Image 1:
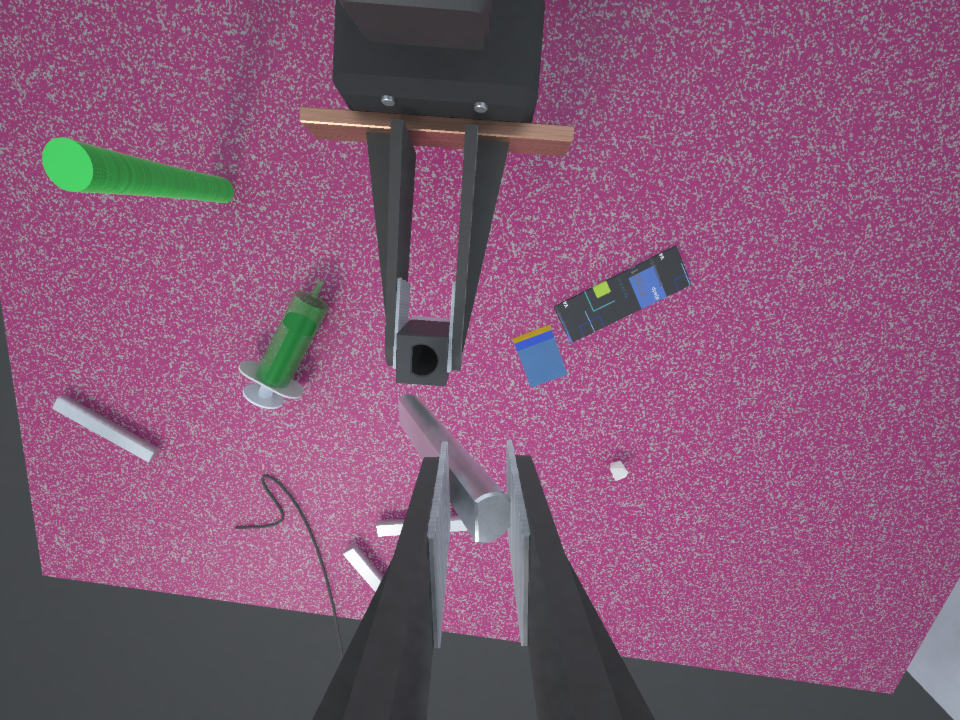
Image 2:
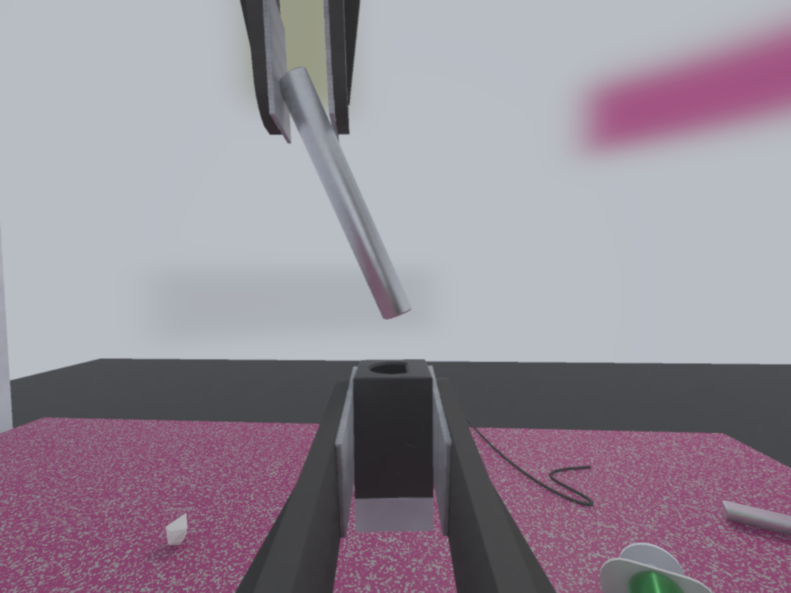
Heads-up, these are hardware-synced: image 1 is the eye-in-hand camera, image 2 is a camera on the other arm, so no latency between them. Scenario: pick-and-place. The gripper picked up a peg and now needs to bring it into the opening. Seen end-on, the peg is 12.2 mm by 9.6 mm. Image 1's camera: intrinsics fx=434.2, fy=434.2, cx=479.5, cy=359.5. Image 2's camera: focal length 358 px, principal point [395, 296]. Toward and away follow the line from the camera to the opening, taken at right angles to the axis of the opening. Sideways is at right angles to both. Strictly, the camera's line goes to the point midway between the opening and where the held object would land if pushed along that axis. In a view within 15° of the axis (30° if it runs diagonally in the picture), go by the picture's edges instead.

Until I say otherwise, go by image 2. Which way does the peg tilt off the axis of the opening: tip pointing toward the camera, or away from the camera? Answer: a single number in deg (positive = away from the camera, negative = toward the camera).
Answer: 5
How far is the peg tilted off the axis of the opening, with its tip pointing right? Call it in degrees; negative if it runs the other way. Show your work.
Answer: Tip at [400, 312]
50 mm back along its center line: [335, 165]
If it were straight, that would be at [399, 155]
The difference has a component of 63.2 px left
At about 3.2 px/mm, that's 63.2 / 3.2 = 19.8 mm
Its back end leans asin(19.8 / 50) = 23° that way, so its tip points right
So: 23
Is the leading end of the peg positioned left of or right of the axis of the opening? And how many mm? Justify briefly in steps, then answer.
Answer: Tip at [400, 312], opening at [392, 367]
Gap along the axis ≈ 14.3 mm
Pushed straight in, it lands at [400, 355]
Its miss has a component of 8.2 px right
Scale that way ≈ 3.27 px/mm
Offset = 8.2 / 3.27 = 2.5 mm
So: Right, 2.5 mm
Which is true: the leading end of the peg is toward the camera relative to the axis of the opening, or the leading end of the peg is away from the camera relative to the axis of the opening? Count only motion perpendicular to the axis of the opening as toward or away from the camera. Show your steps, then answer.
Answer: Image 2: tip at [400, 312], opening at [392, 367]
Image 1: tip at [407, 409], opening at [421, 360]
Let g be the gap along the axis, d the offset away from image 2's camera, and s the offset to the right in image 2
s ≈ 2.5 mm
In image 2 it looks 17.6 mm out along the axis: 0.97 g + 0.25 d = 17.6
In image 1 it looks 18.7 mm out along the axis: 0.31 g + 0.87 d + 0.39 s = 18.7
Solving: g = 14.2 mm, d = 15.3 mm
So: Away
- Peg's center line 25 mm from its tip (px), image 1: [425, 433]
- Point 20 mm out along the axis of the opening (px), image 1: [413, 376]
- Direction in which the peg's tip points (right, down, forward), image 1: [-0.38, -0.21, 0.90]
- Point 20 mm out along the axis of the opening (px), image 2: [392, 297]
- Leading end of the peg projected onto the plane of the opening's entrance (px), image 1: [413, 396]
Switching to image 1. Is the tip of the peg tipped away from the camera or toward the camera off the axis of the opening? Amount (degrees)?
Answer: Away, 14°
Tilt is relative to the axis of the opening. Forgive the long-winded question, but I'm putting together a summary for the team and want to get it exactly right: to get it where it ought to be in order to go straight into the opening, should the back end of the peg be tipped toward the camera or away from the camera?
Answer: Away
